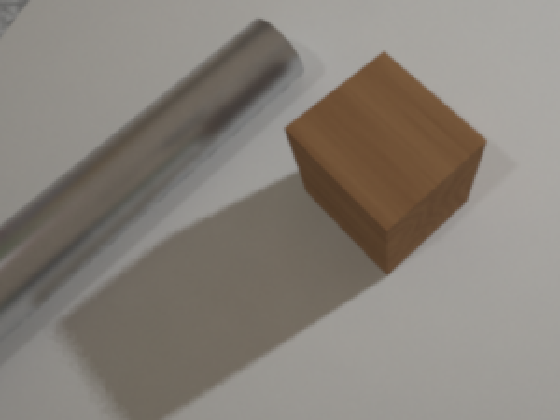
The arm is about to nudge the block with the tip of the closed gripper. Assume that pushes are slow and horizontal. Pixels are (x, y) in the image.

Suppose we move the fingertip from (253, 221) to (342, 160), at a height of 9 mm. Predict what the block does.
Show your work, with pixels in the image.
In the image, it goes mostly right.
The center of mass is at (385, 169). Projected to the push's height, it's at (386, 186).
The push's line passes above the center of mass.
Pushing right, above the center of mass, turns it clockwise.
Answer: It slides, and turns clockwise by about 30° (seen from above).
